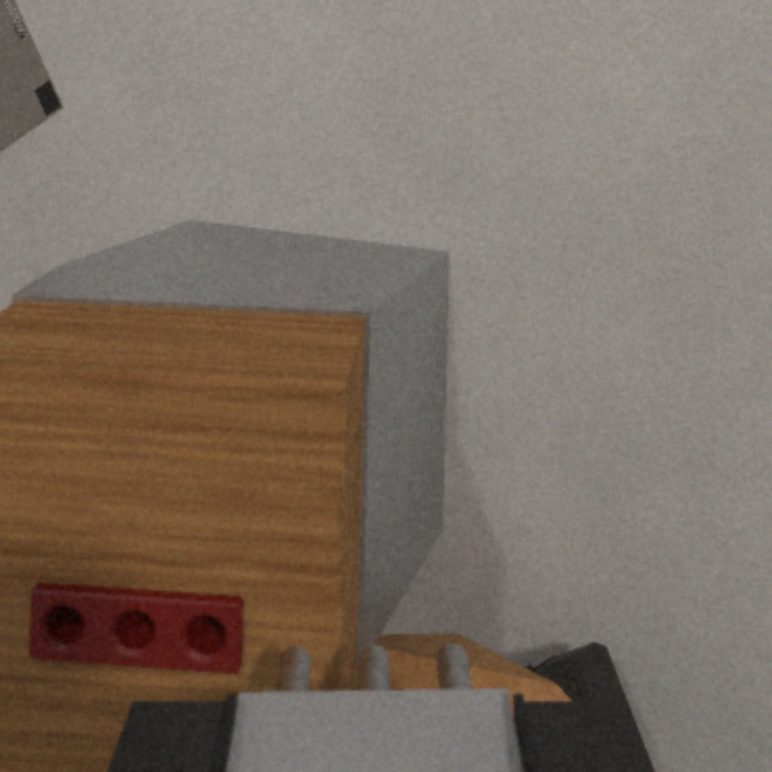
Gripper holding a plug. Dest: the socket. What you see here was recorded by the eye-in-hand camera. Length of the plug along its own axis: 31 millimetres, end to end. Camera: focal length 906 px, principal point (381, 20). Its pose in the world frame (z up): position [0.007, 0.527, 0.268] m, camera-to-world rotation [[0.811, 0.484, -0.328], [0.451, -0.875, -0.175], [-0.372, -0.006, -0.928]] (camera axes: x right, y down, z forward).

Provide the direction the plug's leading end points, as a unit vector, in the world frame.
[-0.39, -0.09, -0.92]

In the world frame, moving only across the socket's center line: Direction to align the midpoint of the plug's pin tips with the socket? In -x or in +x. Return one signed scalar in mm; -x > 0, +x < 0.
+32.0

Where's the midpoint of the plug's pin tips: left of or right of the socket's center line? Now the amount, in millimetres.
37.6 mm right

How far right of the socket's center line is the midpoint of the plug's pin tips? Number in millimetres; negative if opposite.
+37.6

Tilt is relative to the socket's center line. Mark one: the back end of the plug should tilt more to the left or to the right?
left

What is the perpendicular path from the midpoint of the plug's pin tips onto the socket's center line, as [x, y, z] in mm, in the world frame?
[-32.0, -22.1, 12.4]

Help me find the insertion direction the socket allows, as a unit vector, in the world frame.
[-0.27, -0.14, -0.95]

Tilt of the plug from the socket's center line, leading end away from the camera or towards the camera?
towards

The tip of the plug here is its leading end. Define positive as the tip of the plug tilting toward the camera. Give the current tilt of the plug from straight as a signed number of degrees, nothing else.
4

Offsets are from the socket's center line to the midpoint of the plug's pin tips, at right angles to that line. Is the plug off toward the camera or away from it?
toward

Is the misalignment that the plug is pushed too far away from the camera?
No
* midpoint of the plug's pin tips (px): (373, 659)
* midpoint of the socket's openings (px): (133, 633)
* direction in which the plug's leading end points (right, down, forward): [-0.01, -0.10, 0.99]
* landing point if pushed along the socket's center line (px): (377, 621)
